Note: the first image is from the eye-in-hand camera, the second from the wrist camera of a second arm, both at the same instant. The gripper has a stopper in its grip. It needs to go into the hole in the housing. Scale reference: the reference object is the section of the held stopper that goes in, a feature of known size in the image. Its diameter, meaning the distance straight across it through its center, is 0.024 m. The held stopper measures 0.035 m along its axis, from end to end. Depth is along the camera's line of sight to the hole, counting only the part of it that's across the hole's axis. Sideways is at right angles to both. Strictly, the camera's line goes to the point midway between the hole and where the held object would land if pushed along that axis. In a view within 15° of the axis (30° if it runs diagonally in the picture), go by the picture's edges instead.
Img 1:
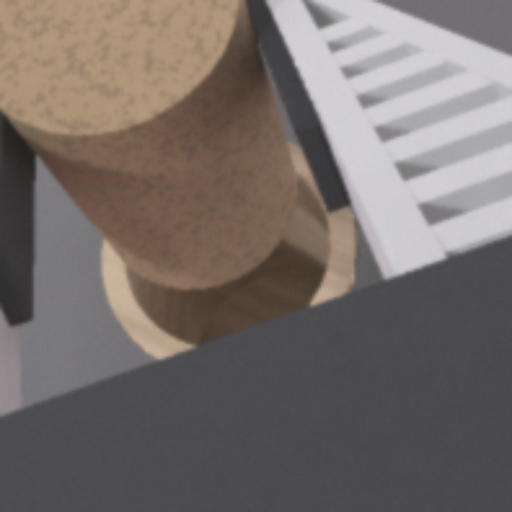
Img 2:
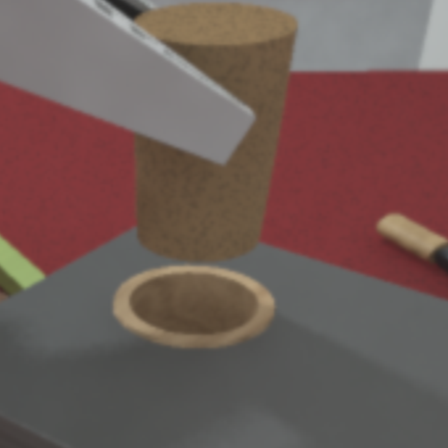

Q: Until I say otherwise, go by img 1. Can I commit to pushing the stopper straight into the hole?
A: Yes. It's lined up and straight, so slide it straight in.
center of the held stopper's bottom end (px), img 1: [197, 193]
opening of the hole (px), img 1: [225, 245]
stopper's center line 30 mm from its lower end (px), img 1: [119, 43]
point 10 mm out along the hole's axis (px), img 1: [204, 206]
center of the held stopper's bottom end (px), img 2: [197, 234]
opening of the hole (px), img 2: [193, 301]
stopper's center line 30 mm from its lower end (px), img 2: [212, 58]
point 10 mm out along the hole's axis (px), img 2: [197, 252]
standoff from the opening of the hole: 14 mm
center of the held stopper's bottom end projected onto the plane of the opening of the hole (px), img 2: [192, 301]
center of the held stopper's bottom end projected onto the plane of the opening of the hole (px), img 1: [225, 247]
